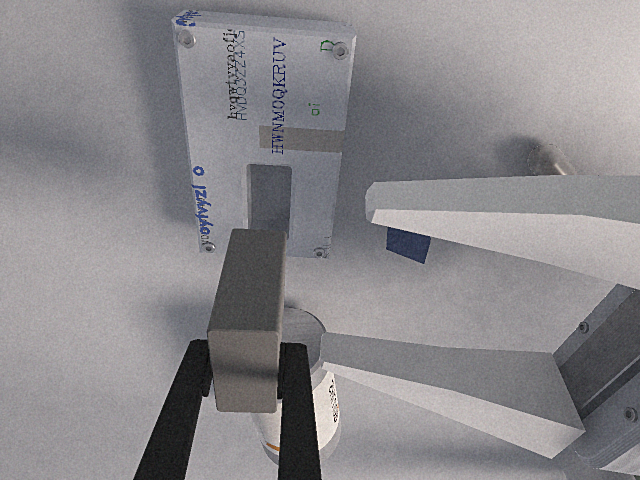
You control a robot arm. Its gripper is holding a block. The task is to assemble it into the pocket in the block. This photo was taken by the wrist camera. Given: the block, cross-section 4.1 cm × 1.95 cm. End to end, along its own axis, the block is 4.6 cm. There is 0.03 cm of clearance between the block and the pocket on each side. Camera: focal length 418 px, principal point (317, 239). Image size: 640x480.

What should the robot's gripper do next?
It's lined up and straight, so push it straight in.
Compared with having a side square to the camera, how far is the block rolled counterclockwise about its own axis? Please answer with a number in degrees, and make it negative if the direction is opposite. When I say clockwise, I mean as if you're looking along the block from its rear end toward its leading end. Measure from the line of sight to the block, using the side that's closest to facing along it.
6.3
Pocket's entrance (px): (268, 207)
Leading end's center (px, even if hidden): (259, 271)
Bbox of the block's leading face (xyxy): [232, 228, 285, 308]
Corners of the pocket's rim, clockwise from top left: (245, 165), (291, 168), (288, 242), (247, 240)
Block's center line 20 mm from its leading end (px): (254, 310)
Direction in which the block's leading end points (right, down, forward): [-0.01, -0.61, 0.79]
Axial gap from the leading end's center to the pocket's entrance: 44.4 mm
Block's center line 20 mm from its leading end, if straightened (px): (254, 310)
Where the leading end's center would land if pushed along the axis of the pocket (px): (268, 207)
